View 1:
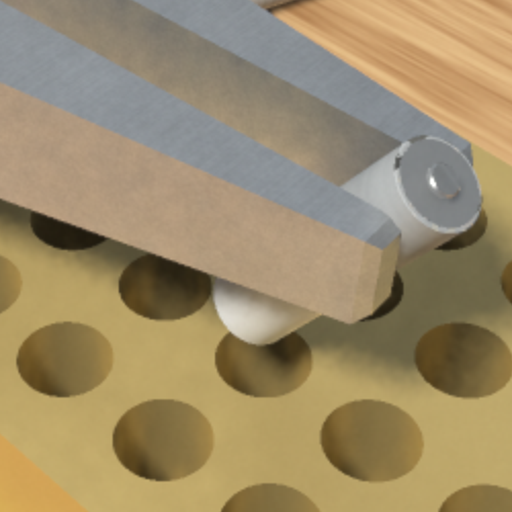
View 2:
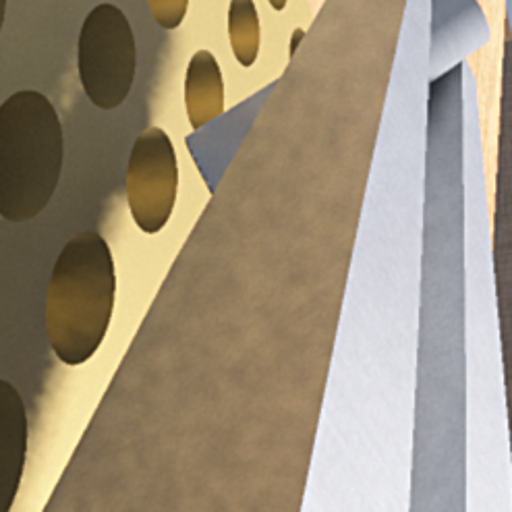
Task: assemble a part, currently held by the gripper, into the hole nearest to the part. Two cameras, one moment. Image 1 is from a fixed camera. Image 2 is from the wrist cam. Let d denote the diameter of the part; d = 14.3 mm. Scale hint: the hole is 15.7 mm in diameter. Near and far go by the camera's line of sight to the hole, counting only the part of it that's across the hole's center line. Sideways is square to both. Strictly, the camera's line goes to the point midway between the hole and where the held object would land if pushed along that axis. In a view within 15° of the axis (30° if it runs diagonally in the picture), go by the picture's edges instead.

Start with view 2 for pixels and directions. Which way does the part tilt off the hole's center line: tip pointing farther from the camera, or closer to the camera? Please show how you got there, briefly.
If it were straight, the part would be seen about 64° from end-on
It's seen about 89° from end-on
Its back end leans 89 - 64 = 25° farther from the camera, so its tip points closer to the camera
Answer: closer
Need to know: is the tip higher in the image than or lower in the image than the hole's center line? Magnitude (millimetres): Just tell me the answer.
lower, 1.4 mm
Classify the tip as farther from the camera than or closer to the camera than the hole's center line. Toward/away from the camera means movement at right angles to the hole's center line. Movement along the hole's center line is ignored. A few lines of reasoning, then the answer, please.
View 2: tip at (204,180), hole at (153,178)
View 1: tip at (252,302), hole at (263,359)
Let g be the gap along the axis, d the offset away from view 2's camera, and s the offset downward in view 2
s ≈ 1.4 mm
In view 2 it looks 7.2 mm out along the axis: 0.87 g + 0.49 d = 7.2
In view 1 it looks 8.8 mm out along the axis: 0.65 g - 0.74 d - 0.18 s = 8.8
Solving: g = 10.1 mm, d = -3.3 mm
Answer: closer
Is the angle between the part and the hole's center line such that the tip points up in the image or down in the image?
down
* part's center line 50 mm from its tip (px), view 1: (440,182)
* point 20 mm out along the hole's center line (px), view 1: (267,273)
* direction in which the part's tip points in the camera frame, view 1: [-0.45, 0.41, 0.79]
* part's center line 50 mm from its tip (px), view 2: (468,6)
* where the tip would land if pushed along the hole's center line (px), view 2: (142,190)
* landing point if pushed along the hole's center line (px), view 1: (250,344)
